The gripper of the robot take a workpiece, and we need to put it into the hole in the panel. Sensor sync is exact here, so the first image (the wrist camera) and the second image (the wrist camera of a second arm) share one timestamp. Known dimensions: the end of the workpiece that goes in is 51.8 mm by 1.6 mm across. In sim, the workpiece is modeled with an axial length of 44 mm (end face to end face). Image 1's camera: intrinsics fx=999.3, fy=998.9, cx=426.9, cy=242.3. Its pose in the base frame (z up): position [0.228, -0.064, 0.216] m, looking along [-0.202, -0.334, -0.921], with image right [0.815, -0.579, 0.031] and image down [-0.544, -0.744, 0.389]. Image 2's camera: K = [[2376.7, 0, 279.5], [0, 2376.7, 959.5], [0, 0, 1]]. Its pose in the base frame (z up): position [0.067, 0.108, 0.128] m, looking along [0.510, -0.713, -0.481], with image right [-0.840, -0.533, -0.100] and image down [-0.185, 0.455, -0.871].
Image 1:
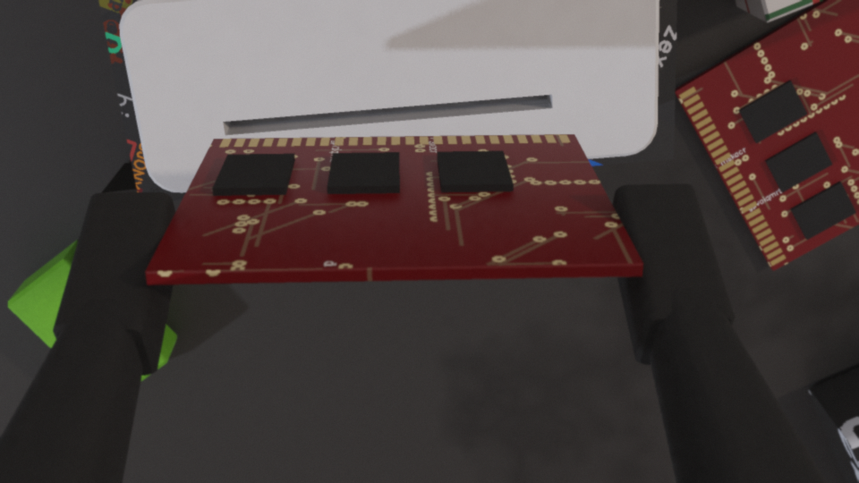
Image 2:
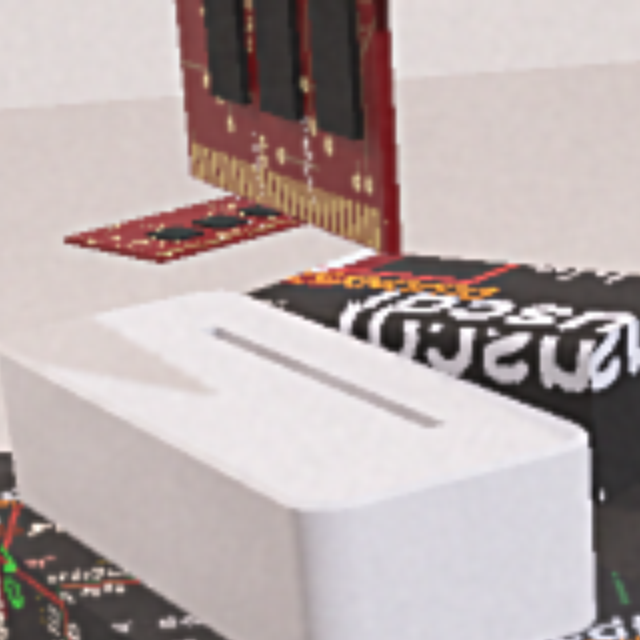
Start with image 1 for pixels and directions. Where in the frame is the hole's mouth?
(388, 114)

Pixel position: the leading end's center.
(395, 141)

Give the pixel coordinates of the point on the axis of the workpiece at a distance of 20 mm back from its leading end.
(395, 191)

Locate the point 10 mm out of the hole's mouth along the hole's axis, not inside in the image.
(387, 133)

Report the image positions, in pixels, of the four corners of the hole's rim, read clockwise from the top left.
(222, 121), (552, 94), (552, 108), (225, 135)

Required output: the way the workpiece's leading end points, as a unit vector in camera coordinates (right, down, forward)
[-0.03, -0.41, 0.91]

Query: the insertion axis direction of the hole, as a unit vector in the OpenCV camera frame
[-0.03, -0.39, 0.92]

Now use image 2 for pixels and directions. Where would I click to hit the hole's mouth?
(312, 372)

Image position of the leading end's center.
(287, 213)

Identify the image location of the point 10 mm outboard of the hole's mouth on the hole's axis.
(303, 276)

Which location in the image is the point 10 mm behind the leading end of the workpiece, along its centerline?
(279, 109)

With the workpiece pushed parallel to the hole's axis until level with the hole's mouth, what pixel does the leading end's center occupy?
(302, 371)

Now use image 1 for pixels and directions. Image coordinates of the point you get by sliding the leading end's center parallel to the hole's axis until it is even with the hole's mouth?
(394, 111)

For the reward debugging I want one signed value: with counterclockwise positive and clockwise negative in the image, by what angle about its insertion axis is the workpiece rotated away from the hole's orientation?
-4°

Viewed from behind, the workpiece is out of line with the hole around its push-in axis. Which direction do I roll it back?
Counterclockwise

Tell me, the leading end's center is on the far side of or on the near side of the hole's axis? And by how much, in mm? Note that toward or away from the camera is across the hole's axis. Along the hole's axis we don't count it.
0.7 mm to the near side

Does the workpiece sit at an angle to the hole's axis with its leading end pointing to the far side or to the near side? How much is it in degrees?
1° to the near side

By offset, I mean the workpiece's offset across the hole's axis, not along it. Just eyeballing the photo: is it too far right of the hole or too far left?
It's too far right.
